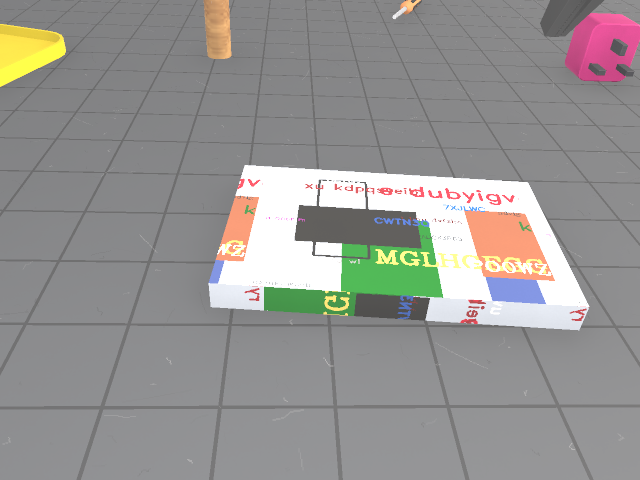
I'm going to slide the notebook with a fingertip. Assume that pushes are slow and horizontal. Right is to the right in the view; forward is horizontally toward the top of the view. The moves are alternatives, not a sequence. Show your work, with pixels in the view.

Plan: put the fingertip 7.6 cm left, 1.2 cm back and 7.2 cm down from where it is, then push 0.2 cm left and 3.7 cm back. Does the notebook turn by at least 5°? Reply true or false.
Center of mass: (389, 236)
Path: (380, 168) to (384, 205)
Looking along the push, its line passes 0.1 cm right of the center of mass.
That leaves almost no lever to turn it.
Answer: false

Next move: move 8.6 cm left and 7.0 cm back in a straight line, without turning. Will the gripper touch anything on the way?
Path of the gripper's tip: (551, 31) to (388, 75)
Height above the table: 7.9 cm to 7.9 cm
Nothing is in the way.
Answer: No

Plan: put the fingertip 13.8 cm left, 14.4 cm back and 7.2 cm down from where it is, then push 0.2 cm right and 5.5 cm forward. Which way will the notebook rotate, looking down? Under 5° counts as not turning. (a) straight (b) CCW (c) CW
Center of mass: (389, 236)
Path: (236, 347) to (257, 251)
Looking along the push, its line passes 5.7 cm left of the center of mass.
Pushing on the left turns it clockwise.
Answer: c

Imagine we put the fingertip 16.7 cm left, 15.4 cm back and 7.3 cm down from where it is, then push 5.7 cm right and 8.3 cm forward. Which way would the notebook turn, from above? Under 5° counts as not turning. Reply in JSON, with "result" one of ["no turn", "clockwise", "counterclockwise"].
Center of mass: (389, 236)
Path: (144, 369) to (316, 232)
Looking along the push, its line passes 2.9 cm left of the center of mass.
Pushing on the left turns it clockwise.
Answer: {"result": "clockwise"}

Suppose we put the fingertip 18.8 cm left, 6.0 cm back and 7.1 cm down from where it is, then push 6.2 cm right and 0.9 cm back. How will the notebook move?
Center of mass: (389, 236)
Path: (149, 206) to (283, 222)
Looking along the push, its line passes 0.2 cm right of the center of mass.
That leaves almost no lever to turn it.
Answer: It slides along with almost no turn.
